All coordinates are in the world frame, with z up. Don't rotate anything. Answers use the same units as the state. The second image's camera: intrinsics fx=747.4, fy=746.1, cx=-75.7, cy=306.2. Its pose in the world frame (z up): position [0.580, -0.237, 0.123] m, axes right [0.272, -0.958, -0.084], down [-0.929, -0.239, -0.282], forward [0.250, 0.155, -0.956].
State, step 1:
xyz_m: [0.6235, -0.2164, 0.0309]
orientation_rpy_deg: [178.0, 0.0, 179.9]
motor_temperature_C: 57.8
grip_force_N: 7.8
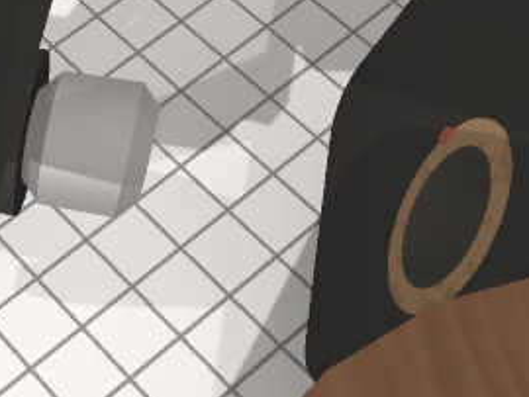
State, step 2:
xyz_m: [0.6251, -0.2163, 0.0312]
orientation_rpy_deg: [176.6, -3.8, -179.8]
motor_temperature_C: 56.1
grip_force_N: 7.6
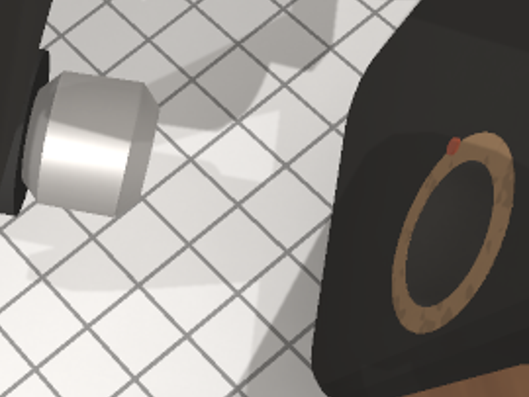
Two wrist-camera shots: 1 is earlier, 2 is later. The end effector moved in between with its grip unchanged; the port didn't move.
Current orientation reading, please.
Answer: [176.6, -3.8, -179.8]
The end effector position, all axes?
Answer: [0.6251, -0.2163, 0.0312]
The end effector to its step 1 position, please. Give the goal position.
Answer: [0.6235, -0.2164, 0.0309]
